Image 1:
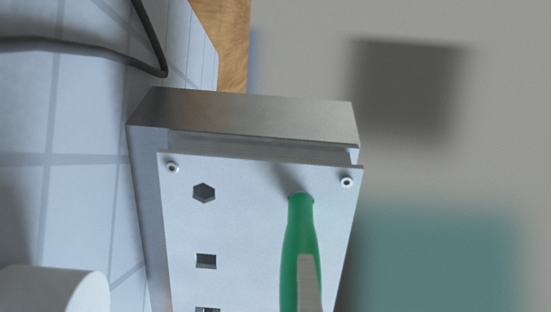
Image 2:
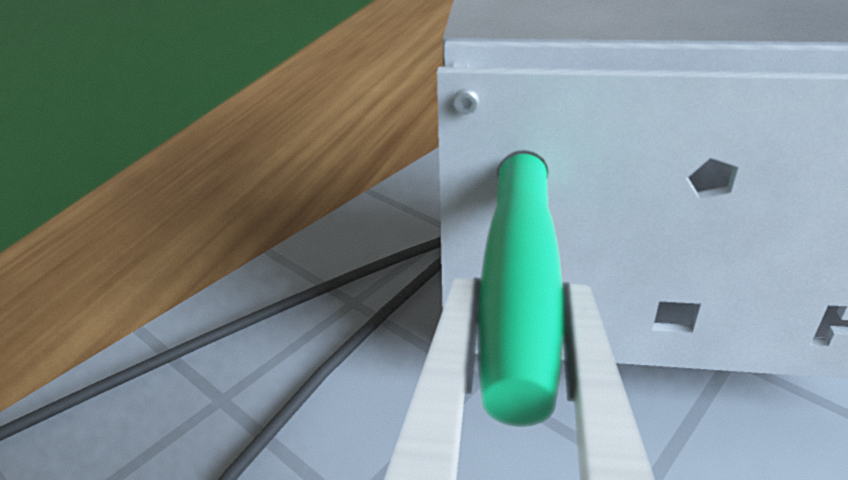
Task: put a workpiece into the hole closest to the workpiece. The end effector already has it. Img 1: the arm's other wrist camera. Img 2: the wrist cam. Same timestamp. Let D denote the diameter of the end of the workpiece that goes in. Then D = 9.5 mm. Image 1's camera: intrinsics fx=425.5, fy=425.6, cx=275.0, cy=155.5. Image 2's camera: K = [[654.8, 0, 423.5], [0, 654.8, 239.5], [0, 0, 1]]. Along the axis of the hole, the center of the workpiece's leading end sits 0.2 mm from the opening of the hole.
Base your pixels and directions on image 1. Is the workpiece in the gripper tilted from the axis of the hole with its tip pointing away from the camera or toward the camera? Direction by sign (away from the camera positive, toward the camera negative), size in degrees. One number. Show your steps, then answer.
If it were straight, the workpiece would be seen about 39° from end-on
It's seen about 39° from end-on
Its tail end leans 39 - 39 = 0°
Final answer: 0
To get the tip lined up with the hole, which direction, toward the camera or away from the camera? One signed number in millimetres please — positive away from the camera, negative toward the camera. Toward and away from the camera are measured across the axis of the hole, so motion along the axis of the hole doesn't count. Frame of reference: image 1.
0.0
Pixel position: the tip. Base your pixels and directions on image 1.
(300, 201)
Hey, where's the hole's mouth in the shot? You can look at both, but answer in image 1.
(300, 201)
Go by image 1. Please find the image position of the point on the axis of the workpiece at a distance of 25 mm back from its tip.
(300, 249)
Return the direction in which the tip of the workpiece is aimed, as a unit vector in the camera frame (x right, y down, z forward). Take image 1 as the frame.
[0.05, -0.54, 0.84]
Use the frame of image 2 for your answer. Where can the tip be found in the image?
(522, 173)
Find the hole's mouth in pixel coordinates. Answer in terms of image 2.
(522, 172)
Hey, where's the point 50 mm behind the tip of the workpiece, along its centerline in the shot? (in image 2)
(519, 352)
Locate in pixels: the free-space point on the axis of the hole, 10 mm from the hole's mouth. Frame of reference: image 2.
(522, 199)
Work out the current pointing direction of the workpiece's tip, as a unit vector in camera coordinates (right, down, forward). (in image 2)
[0.13, -0.60, 0.79]
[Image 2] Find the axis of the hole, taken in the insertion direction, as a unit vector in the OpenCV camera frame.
[0.13, -0.60, 0.79]
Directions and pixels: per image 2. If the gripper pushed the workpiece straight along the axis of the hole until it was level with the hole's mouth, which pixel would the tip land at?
(522, 173)
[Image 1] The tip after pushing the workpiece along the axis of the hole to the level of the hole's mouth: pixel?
(300, 201)
